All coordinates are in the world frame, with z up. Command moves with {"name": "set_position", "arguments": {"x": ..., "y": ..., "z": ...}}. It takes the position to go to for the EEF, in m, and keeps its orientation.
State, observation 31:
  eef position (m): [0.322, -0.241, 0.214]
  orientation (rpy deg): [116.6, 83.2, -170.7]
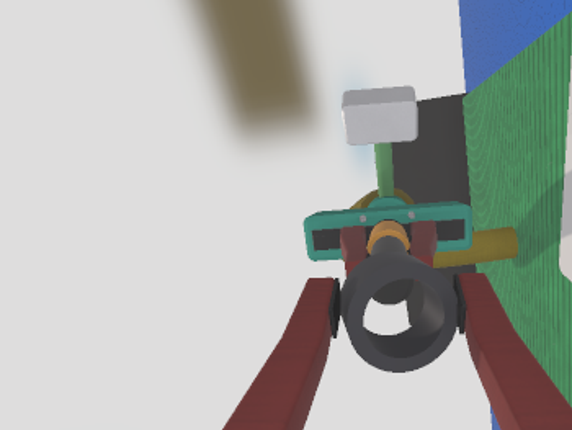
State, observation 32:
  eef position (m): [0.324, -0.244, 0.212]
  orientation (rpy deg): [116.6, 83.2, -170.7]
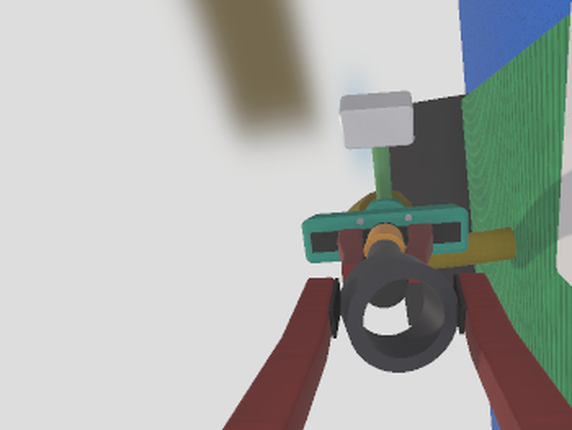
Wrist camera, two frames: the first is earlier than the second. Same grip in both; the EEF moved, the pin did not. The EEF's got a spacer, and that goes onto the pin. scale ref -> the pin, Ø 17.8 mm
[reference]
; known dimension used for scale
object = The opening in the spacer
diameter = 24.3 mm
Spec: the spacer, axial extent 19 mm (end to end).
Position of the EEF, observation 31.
[0.322, -0.241, 0.214]

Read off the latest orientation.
[116.6, 83.2, -170.7]

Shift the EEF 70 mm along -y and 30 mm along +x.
{"name": "set_position", "arguments": {"x": 0.354, "y": -0.314, "z": 0.212}}
